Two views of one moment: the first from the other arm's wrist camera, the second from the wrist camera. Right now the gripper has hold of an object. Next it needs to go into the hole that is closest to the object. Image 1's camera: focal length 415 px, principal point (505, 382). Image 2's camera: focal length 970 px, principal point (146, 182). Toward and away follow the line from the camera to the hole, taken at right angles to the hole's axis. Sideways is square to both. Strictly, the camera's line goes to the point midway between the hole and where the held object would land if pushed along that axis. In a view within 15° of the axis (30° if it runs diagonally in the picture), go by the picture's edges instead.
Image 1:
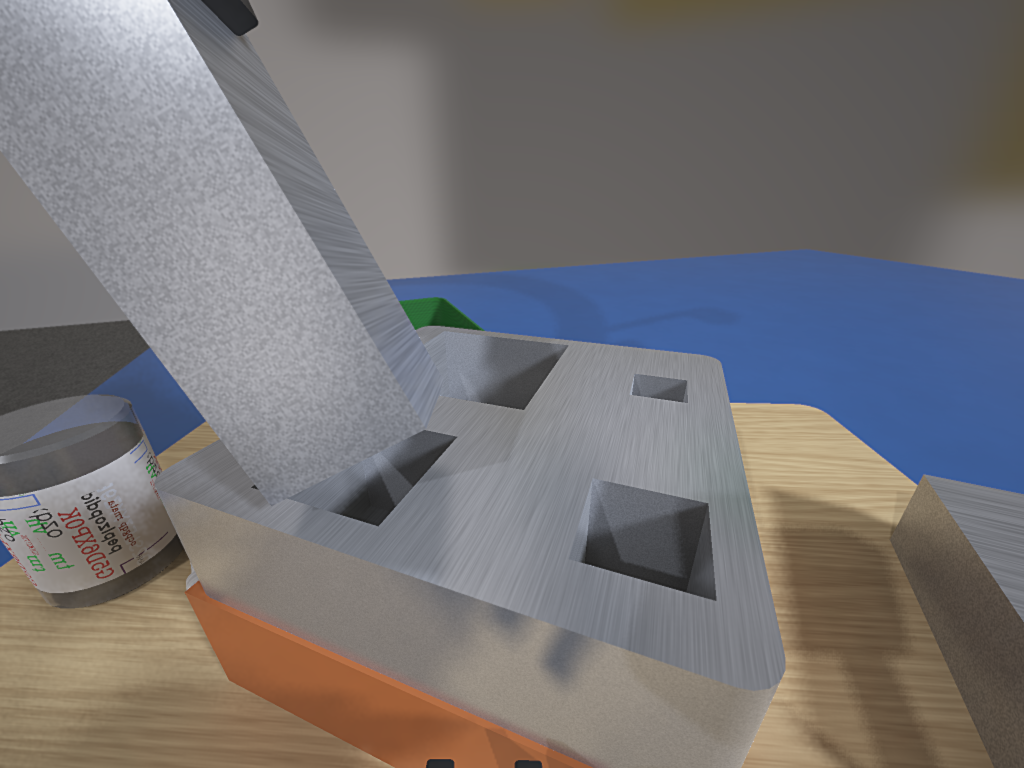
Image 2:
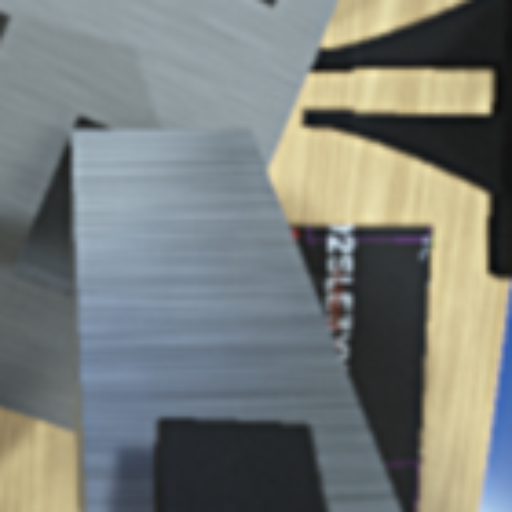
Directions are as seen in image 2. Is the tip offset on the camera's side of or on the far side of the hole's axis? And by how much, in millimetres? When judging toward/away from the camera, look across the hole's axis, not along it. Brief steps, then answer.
Image 2: tip at (158, 207), hole at (122, 225)
Image 1: tip at (371, 433), hole at (363, 459)
Let g be the gap along the axis, d the offset away from image 2's camera, and s the offset downward in image 2
s ≈ -7.4 mm
In image 2 it looks 5.7 mm out along the axis: 0.27 g + 0.96 d + 0.06 s = 5.7
In image 1 it looks 6.3 mm out along the axis: 0.83 g - 0.4 d + 0.38 s = 6.3
Solving: g = 12.4 mm, d = 2.9 mm
So: 2.9 mm to the far side
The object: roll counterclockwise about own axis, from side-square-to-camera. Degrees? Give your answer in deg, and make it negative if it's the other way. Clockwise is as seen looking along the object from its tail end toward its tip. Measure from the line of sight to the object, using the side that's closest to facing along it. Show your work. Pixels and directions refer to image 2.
Across its tip, its midline runs from (71, 207) to (243, 206)
Square to the camera, that would run from (72, 222) to (243, 191)
So it's rolled about 11° clockwise
So: -11
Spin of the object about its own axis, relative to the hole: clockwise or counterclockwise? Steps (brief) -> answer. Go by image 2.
Across its tip, its midline runs from (71, 207) to (243, 206)
Matched to the hole, that would run from (80, 174) to (231, 237)
So it's rolled about 26° counterclockwise
So: Counterclockwise
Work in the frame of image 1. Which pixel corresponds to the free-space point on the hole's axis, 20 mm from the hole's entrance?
(351, 400)
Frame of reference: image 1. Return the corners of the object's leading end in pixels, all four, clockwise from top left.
(334, 437), (444, 381), (426, 428), (271, 506)
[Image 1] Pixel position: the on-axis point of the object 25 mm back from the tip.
(319, 353)
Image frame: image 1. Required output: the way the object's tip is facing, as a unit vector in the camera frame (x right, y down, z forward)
[0.45, 0.86, 0.25]
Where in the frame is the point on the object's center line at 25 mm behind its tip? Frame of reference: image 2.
(169, 268)
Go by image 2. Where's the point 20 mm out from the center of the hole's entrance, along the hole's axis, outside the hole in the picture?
(143, 236)
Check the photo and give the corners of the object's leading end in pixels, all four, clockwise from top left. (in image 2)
(71, 129), (251, 129), (235, 276), (70, 279)
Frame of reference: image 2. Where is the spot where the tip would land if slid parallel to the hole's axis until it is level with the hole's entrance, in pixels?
(144, 202)
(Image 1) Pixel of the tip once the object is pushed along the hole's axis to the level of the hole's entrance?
(378, 470)
